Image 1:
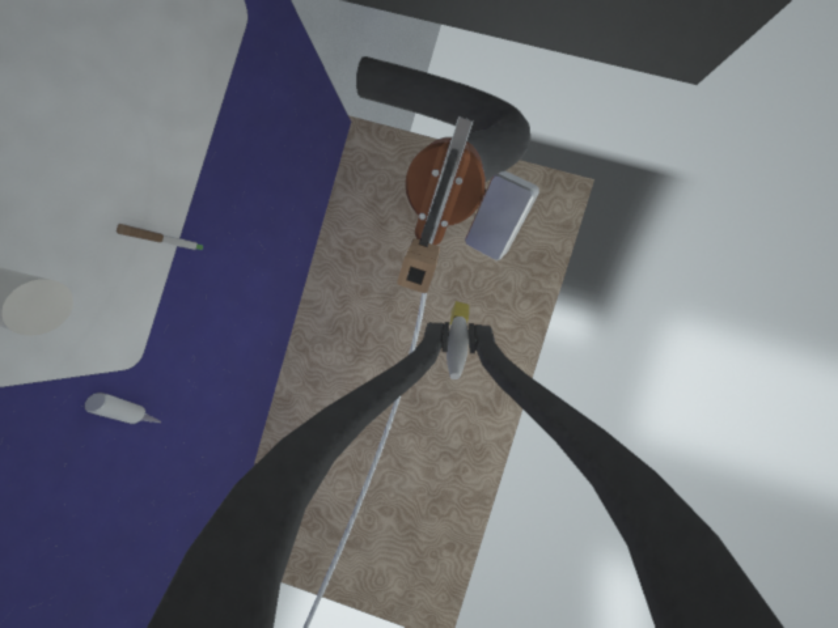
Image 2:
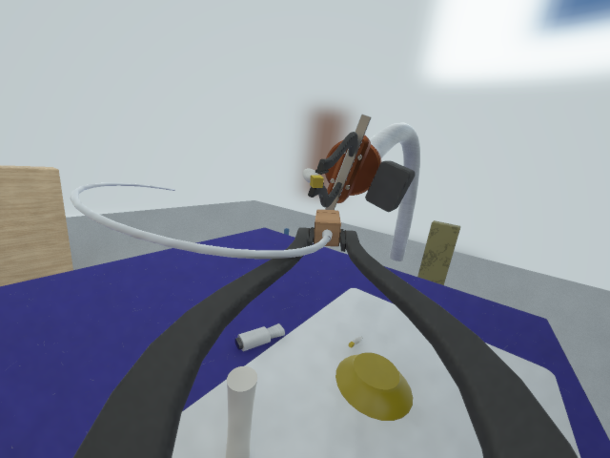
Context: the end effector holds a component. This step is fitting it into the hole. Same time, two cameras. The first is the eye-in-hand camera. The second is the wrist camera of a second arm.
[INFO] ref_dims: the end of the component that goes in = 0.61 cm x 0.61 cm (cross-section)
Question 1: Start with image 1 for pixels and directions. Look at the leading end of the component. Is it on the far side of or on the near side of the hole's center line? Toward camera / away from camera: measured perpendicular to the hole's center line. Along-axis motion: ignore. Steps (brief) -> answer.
Image 1: tip at [460, 307], hole at [415, 275]
Image 2: tip at [318, 183], hole at [327, 220]
Let g be the gap along the axis, d the offset away from image 1's camera, and s the offset to the right in image 1
s ≈ 20.7 mm
In image 1 it looks 6.5 mm out along the axis: 0.43 g + 0.89 d - 0.15 s = 6.5
In image 2 it looks -5.3 mm across the axis (right is positive): -0.98 d + 0.21 s = -5.3
Solving: g = 2.0 mm, d = 9.8 mm
=> far side
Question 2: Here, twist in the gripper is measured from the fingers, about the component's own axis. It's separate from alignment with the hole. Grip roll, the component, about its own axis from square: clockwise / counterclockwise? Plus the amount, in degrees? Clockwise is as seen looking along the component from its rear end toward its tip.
clockwise, 15°
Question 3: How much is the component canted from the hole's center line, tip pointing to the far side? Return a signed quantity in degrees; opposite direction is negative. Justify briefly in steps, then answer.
If it were straight, the component would be seen about 29° from end-on
It's seen about 46° from end-on
Its rear end leans 46 - 29 = 17° to the far side, so its tip points to the near side
=> -17
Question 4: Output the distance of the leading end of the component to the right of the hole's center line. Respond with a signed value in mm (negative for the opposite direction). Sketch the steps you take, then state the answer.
Tip at [460, 307], hole at [415, 275]
Gap along the axis ≈ 1.8 mm
Pushed straight in, it lands at [460, 305]
Its miss has a component of 49.1 px right
Scale that way ≈ 2.37 px/mm
Offset = 49.1 / 2.37 = 20.7 mm
=> 20.7
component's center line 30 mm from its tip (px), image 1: [455, 366]
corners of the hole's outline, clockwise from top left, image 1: [410, 265], [426, 271], [421, 285], [405, 280]
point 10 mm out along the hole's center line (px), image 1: [412, 286]
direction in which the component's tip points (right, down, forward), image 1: [0.14, -0.74, 0.66]
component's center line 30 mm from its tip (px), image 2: [307, 172]
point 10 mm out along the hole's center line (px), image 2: [327, 215]
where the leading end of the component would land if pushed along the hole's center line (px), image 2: [318, 183]
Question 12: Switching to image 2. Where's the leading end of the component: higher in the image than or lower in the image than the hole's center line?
higher
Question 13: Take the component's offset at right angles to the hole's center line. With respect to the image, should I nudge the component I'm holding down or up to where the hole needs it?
down
